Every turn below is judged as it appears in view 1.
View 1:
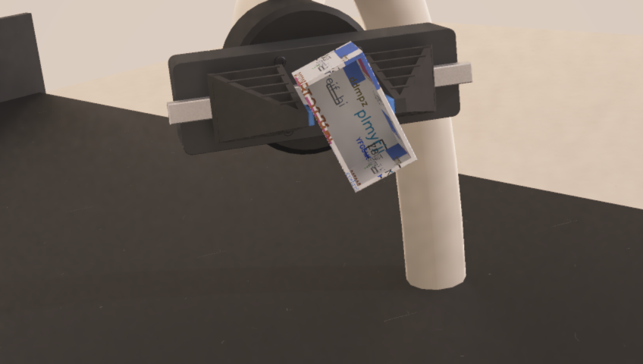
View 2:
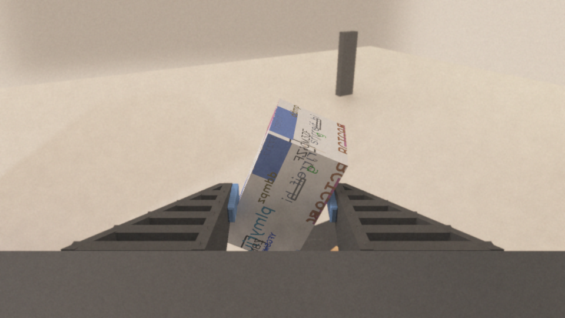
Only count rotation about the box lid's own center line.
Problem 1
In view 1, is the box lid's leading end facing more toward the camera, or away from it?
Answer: Toward

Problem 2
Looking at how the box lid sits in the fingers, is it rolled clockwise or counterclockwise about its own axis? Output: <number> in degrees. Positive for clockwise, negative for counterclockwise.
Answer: -22

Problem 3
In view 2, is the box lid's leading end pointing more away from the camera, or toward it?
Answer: Away
